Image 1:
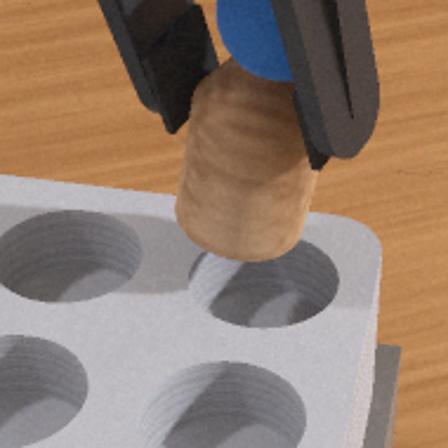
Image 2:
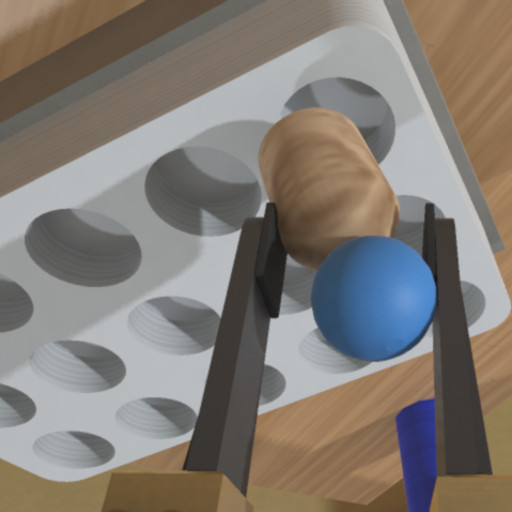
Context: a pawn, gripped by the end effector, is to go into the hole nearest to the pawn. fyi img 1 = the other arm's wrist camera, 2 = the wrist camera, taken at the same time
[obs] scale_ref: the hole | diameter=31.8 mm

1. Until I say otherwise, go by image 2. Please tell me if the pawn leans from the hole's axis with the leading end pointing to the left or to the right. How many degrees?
left, 12°

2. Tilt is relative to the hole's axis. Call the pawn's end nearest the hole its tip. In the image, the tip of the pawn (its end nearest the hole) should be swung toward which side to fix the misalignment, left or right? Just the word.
right

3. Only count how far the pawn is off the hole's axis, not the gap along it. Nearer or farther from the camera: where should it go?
farther
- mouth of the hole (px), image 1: [264, 278]
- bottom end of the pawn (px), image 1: [239, 217]
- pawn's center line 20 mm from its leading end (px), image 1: [254, 143]
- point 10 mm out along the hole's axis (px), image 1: [263, 241]
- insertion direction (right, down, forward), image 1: [-0.06, 0.73, 0.68]
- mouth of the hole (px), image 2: [337, 132]
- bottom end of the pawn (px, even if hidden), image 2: [311, 155]
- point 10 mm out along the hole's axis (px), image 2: [339, 153]
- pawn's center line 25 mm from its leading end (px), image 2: [337, 216]
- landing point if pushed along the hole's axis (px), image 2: [309, 129]
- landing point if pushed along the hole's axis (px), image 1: [240, 263]
